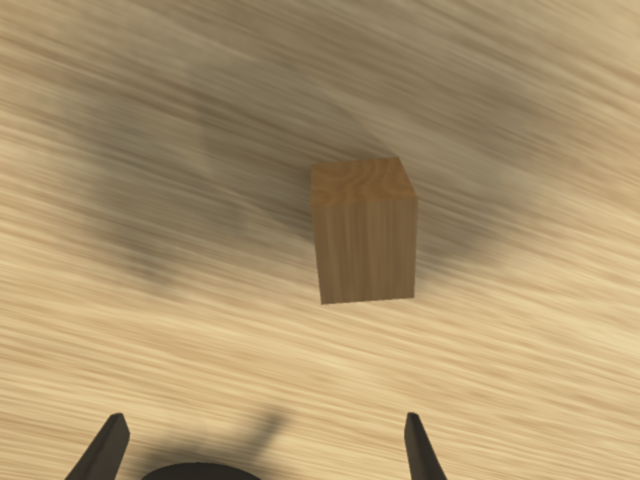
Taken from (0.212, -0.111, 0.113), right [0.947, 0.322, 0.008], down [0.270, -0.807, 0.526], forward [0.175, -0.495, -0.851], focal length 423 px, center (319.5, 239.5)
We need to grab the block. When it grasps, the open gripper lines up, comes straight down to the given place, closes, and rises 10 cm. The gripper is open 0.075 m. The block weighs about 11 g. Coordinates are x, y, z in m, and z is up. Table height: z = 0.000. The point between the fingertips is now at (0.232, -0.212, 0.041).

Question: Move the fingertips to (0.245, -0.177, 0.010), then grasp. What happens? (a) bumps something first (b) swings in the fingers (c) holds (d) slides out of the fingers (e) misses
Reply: c
